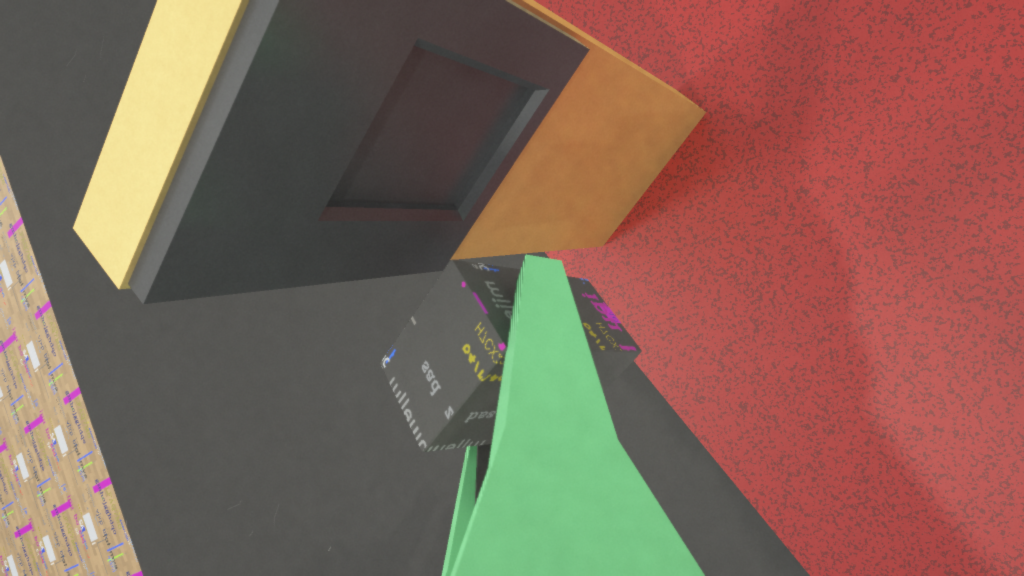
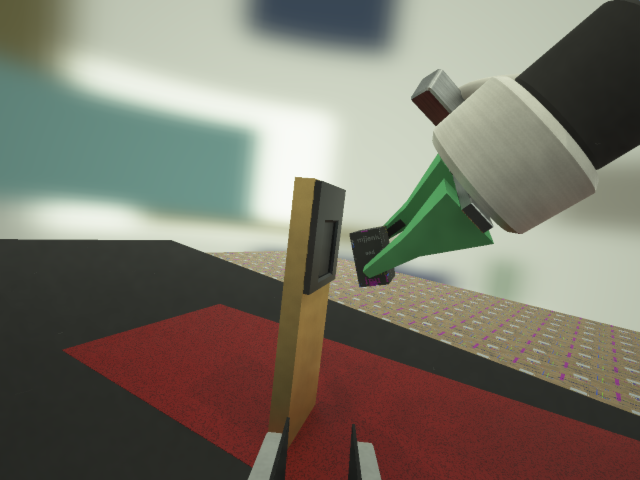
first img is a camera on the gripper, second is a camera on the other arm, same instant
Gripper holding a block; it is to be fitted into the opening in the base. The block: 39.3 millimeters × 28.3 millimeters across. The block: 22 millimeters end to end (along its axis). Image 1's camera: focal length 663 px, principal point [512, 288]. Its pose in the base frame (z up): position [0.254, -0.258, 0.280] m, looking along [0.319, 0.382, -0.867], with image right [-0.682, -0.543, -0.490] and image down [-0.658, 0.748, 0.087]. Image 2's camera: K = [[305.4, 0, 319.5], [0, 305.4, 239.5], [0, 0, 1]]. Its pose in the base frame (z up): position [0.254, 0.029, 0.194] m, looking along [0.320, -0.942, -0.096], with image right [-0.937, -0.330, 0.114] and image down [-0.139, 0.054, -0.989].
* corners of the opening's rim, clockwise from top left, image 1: [419, 51], [540, 95], [462, 215], [329, 212]
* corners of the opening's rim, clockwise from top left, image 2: [325, 222], [337, 222], [331, 273], [318, 279]
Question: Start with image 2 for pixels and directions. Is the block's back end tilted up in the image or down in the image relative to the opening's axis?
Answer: up
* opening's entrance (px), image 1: [445, 148]
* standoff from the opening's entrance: 30.8 mm
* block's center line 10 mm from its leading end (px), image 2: [372, 255]
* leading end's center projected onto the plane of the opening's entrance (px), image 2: [321, 251]
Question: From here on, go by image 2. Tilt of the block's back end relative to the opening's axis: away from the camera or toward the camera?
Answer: toward
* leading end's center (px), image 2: [359, 257]
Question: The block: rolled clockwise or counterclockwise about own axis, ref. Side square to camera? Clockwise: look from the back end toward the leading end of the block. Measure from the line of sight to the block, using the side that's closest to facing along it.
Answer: counterclockwise
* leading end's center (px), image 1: [488, 317]
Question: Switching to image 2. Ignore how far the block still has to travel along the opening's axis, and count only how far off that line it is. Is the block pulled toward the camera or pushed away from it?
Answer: pulled
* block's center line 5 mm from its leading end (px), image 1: [499, 335]
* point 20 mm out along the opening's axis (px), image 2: [351, 253]
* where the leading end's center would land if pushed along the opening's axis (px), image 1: [396, 225]
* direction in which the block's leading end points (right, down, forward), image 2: [-0.90, 0.16, 0.40]
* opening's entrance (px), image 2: [328, 249]
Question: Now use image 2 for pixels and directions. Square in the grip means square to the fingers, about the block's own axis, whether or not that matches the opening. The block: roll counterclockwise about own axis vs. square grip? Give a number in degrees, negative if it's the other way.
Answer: -23
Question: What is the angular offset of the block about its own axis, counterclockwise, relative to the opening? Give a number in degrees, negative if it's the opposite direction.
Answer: 3
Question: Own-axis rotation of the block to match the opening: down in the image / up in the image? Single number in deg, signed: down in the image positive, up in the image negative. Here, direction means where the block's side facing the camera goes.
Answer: -3
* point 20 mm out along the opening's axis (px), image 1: [509, 206]
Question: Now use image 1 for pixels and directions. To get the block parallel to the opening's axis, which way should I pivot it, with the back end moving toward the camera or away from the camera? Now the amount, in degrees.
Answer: away, 15°
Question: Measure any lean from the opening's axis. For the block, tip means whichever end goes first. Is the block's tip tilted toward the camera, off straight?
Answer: No.
